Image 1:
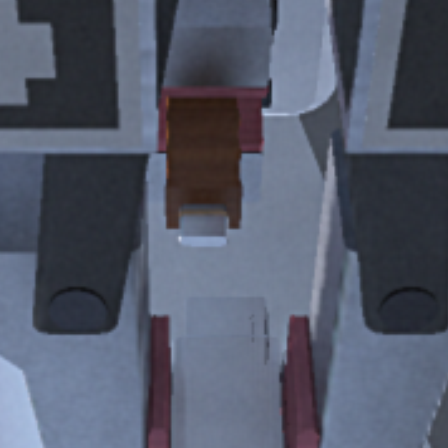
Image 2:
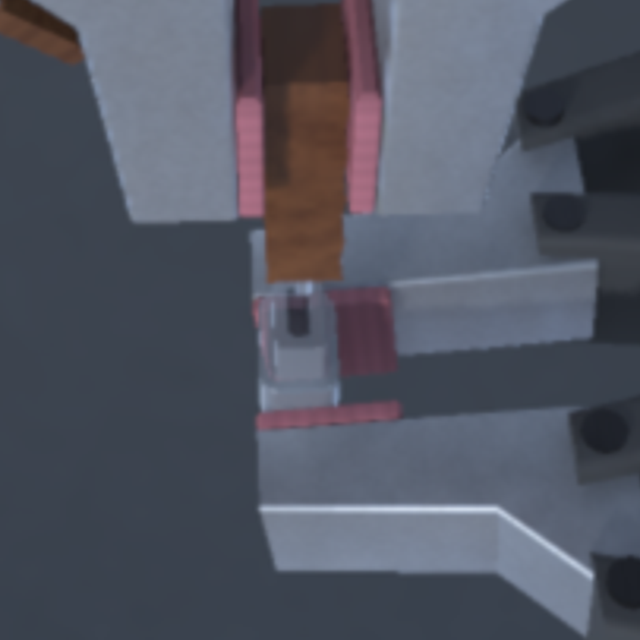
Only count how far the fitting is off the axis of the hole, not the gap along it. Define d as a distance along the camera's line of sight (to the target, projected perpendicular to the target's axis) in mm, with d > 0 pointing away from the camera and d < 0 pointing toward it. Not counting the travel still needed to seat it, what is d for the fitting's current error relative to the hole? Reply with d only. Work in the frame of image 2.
-2
